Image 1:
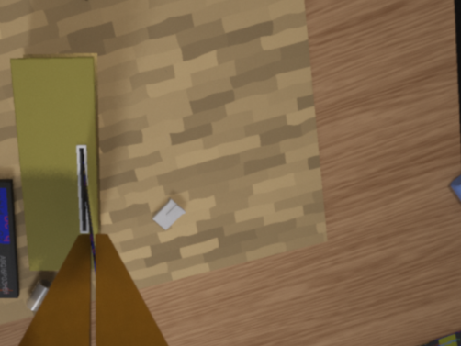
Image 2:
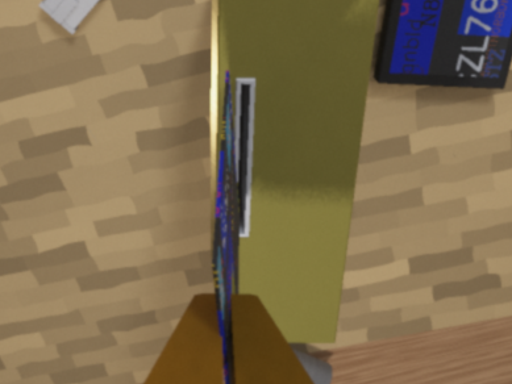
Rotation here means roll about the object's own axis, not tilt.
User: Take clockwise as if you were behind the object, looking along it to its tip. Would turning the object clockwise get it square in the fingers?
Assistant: yes
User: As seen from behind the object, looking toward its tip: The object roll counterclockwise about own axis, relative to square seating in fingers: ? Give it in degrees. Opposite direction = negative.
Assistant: 5
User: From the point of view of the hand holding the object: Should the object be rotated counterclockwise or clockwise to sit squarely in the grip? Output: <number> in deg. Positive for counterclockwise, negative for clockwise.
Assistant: -5
